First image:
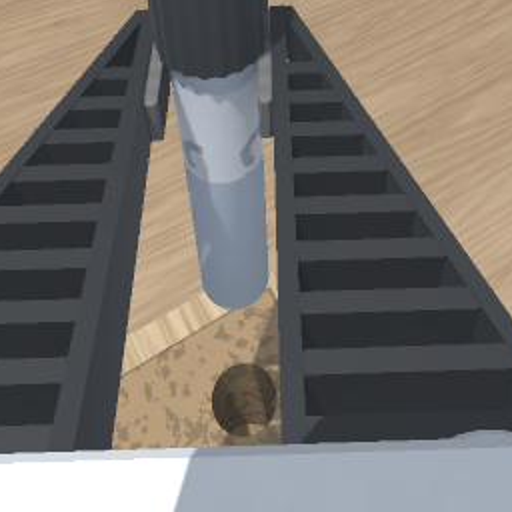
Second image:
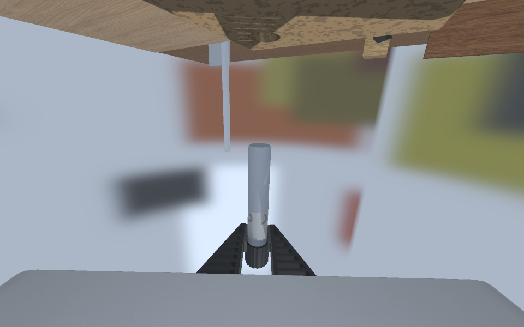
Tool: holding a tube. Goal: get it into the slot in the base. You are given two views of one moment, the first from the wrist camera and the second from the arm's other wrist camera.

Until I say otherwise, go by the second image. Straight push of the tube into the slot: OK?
Yes. It's lined up and straight, so guide it straight in.
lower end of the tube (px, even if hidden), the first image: [235, 278]
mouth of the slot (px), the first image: [244, 398]
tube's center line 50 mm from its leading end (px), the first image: [213, 54]
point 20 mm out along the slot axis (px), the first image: [239, 349]
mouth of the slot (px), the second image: [264, 37]
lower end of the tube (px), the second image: [259, 145]
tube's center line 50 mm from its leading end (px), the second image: [257, 235]
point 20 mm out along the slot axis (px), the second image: [262, 92]
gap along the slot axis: 42.8 mm
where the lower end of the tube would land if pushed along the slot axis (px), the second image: [262, 37]
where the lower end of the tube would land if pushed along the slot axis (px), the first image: [247, 396]
